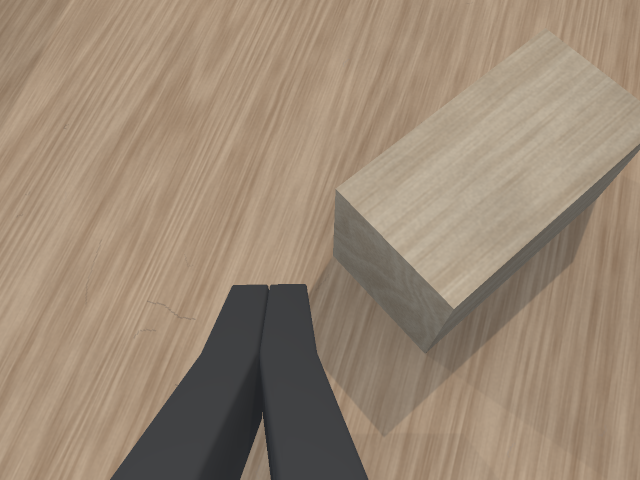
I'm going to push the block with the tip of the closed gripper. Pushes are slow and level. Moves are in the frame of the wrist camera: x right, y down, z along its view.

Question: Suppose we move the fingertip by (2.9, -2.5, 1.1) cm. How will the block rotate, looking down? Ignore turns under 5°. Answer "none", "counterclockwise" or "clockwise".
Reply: clockwise

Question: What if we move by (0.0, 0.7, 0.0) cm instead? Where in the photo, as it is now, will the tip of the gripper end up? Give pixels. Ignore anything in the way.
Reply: (270, 348)
